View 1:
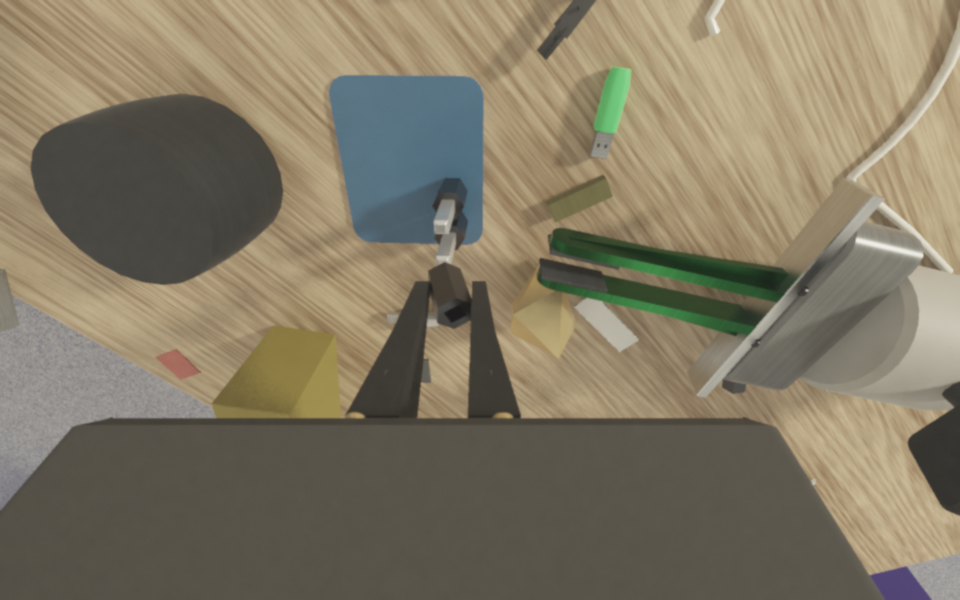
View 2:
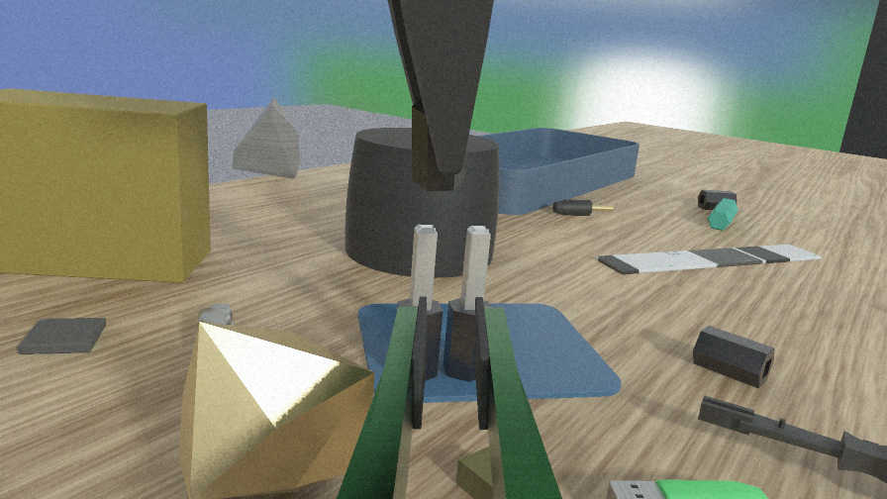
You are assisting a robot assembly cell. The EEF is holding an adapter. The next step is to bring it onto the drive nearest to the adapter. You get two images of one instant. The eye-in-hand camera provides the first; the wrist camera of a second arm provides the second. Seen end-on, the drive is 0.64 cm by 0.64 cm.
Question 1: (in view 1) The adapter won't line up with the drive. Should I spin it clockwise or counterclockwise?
Spin it 25° clockwise.
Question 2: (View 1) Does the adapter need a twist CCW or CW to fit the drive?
It needs a 25° twist CW.
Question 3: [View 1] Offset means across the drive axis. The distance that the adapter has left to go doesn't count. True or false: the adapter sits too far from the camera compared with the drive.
False
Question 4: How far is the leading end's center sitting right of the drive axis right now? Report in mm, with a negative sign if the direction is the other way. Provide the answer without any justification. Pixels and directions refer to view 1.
1.9
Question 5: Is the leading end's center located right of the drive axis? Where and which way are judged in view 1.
yes
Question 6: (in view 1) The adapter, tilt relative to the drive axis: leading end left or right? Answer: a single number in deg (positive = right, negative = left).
-18
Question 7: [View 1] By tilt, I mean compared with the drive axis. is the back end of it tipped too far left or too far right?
right
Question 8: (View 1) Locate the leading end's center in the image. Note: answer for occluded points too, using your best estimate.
[443, 276]
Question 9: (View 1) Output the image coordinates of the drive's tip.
[442, 263]
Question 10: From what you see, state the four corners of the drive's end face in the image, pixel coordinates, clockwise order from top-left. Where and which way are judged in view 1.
[436, 258], [448, 258], [448, 268], [437, 268]
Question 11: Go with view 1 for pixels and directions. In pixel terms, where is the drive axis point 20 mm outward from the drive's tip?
[436, 286]
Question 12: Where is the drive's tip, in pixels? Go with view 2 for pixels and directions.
[426, 226]
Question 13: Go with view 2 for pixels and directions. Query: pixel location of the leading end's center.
[438, 180]
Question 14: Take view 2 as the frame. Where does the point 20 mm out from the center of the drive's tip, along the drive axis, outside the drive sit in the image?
[431, 162]
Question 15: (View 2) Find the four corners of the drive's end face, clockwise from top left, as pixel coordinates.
[416, 223], [432, 224], [435, 228], [419, 228]
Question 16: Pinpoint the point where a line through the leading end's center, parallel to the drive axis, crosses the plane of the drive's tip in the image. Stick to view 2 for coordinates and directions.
[434, 228]
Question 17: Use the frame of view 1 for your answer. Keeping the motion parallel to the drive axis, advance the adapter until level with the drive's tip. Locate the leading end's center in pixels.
[448, 259]
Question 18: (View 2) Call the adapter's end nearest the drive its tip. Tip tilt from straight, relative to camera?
18° away from the camera.
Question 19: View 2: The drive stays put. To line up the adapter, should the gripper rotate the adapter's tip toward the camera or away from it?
Rotate the tip 18° toward the camera.
